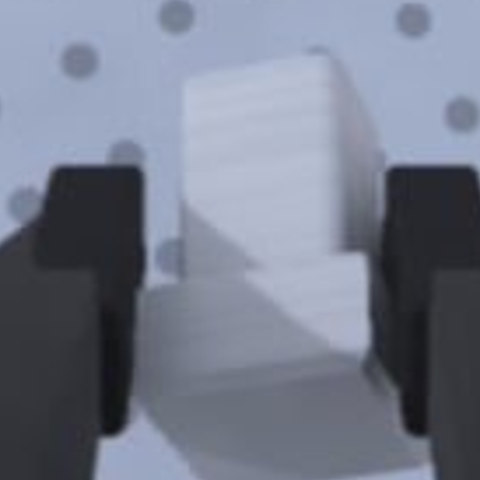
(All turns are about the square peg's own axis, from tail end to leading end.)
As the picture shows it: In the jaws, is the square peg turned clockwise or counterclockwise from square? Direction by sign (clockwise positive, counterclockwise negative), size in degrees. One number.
-18

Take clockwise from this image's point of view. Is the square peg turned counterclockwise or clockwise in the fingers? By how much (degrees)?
18° counterclockwise

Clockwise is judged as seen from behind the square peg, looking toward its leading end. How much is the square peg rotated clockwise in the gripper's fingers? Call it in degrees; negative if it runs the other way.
-18

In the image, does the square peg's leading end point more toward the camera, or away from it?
away

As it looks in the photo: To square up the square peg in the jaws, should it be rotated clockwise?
yes
